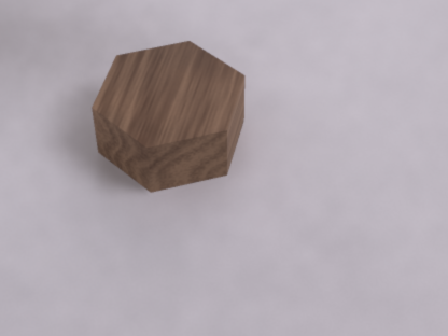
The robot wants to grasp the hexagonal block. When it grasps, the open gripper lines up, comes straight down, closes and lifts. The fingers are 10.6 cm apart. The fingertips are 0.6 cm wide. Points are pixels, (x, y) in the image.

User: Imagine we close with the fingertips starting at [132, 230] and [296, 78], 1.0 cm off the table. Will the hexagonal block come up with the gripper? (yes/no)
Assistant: no
